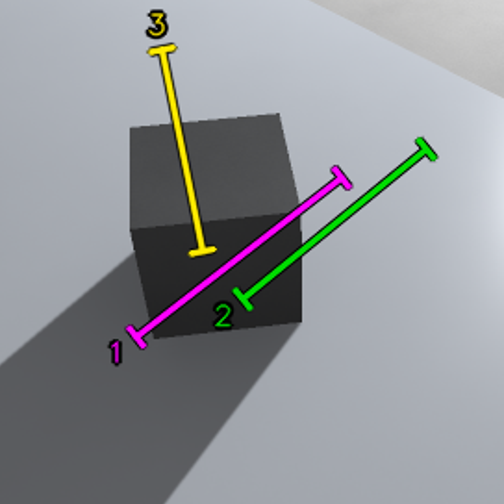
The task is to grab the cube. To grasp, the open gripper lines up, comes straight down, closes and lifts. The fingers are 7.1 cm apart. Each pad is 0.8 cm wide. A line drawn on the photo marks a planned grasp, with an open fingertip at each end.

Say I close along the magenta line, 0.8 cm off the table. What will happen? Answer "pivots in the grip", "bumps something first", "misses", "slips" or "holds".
holds
